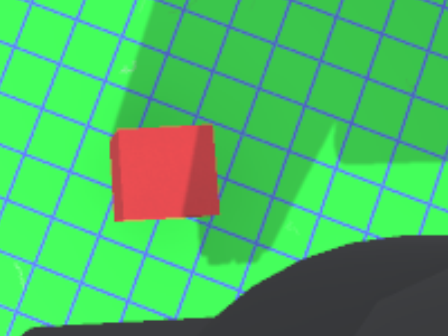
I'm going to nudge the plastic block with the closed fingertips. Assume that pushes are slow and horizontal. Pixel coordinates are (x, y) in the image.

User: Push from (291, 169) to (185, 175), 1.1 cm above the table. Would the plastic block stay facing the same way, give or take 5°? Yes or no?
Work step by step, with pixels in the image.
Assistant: In the image, it goes mostly left.
The center of mass is at (161, 175).
The push's line passes through the center of mass.
Pushing left, through the center of mass, slides it with almost no turn.
Answer: Yes
